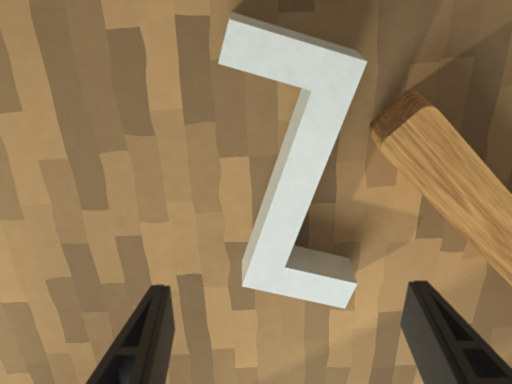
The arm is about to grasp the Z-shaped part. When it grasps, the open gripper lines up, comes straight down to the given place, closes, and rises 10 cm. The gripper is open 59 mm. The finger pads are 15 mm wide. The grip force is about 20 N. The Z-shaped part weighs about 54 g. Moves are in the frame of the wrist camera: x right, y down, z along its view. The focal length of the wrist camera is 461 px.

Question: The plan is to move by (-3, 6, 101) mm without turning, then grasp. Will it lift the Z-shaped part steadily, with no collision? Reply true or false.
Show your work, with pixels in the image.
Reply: Open fingertips: (205, 266) and (329, 264)
Their height above the table: 16 mm
Way in: a finger hits the Z-shaped part at (331, 277).
Answer: false

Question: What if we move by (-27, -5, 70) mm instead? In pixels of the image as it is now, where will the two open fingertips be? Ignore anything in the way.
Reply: (137, 251) and (282, 249)

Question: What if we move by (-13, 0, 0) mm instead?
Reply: (121, 307) and (352, 303)

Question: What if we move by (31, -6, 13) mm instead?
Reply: (289, 273) and (497, 270)

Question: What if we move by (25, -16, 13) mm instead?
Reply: (271, 239) and (478, 236)

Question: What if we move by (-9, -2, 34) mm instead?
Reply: (164, 274) and (343, 271)

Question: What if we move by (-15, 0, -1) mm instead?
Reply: (112, 308) and (346, 304)

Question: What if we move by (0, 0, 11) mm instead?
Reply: (180, 297) and (390, 293)
